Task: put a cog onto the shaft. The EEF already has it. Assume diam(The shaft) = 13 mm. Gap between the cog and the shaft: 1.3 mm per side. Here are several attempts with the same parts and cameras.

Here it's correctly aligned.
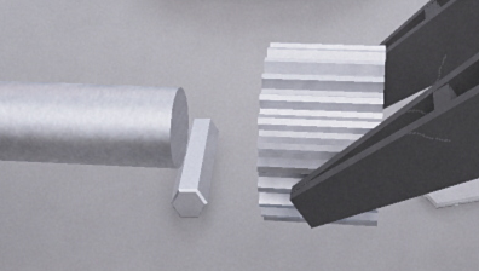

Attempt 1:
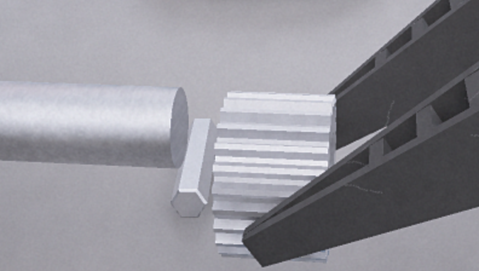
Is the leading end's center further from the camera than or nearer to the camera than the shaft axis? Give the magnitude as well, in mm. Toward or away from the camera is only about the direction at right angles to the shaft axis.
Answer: 9.4 mm further
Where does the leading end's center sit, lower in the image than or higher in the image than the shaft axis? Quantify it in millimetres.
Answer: 7.2 mm lower
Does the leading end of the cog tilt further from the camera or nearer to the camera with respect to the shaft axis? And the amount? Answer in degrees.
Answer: 0°
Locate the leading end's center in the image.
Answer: [227, 173]
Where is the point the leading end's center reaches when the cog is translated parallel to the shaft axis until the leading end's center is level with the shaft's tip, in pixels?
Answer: [190, 172]

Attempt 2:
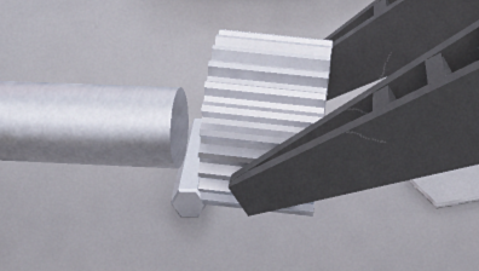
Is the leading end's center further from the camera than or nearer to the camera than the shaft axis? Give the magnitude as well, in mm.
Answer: 1.0 mm further
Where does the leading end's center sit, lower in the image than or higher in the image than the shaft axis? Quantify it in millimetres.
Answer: 1.9 mm higher
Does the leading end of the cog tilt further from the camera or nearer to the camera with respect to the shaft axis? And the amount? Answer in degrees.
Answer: 3° nearer
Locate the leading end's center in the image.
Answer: [213, 117]
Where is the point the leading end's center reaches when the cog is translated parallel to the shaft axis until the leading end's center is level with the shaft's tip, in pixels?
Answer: [181, 116]

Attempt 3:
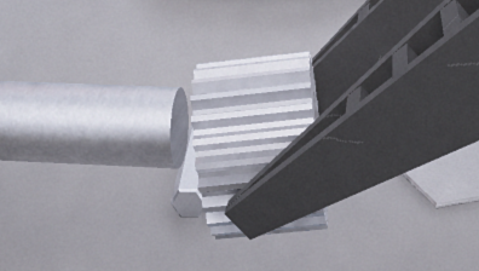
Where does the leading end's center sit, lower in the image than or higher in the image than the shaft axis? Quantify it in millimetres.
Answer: 3.5 mm lower
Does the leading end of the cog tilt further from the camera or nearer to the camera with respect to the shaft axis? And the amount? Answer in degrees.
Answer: 2° nearer
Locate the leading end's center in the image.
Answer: [209, 151]
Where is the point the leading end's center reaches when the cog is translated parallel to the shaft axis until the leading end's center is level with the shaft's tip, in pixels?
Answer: [178, 150]

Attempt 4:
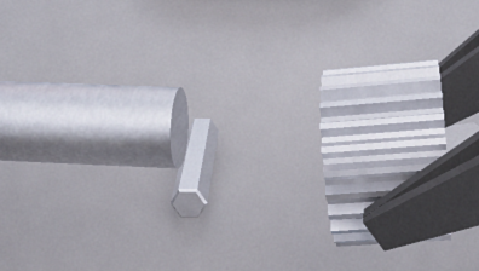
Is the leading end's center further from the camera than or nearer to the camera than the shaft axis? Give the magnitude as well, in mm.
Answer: 1.9 mm further
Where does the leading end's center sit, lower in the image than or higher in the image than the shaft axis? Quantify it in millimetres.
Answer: 3.7 mm lower
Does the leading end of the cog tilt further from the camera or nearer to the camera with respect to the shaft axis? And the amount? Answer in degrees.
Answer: 3° further
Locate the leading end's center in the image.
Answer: [331, 158]
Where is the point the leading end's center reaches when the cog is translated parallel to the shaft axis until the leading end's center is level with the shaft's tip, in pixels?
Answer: [181, 151]
